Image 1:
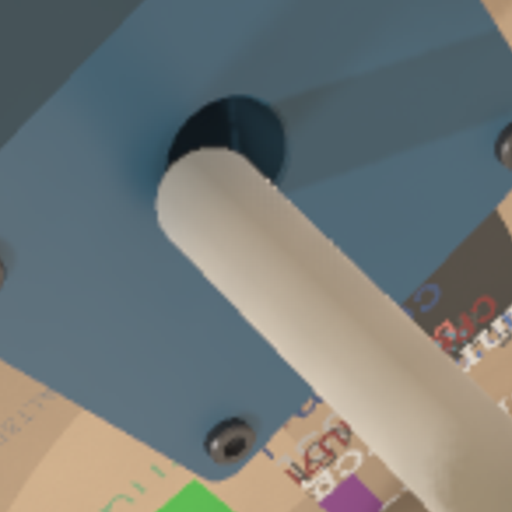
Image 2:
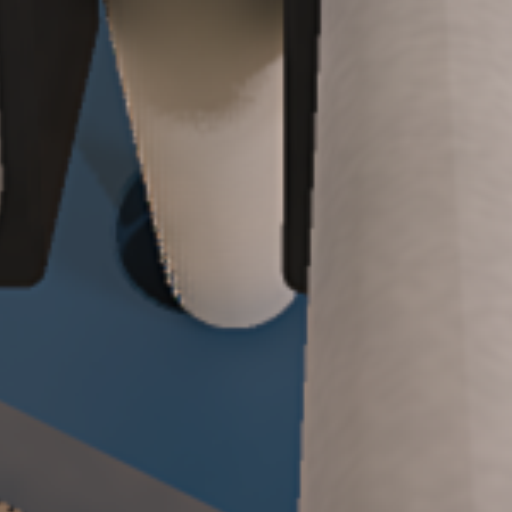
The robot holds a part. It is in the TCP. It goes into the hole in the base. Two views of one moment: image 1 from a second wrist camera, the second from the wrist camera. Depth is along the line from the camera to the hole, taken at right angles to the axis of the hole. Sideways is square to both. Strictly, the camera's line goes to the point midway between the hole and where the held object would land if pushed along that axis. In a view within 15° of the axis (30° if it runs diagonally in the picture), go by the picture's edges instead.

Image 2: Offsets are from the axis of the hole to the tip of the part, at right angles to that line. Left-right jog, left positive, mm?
2 mm
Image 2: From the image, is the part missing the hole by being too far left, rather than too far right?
No
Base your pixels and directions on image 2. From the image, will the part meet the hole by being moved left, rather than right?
Yes
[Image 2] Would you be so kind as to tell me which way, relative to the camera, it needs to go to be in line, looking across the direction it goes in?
Away from the camera
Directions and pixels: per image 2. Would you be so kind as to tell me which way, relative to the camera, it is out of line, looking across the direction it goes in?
Toward the camera
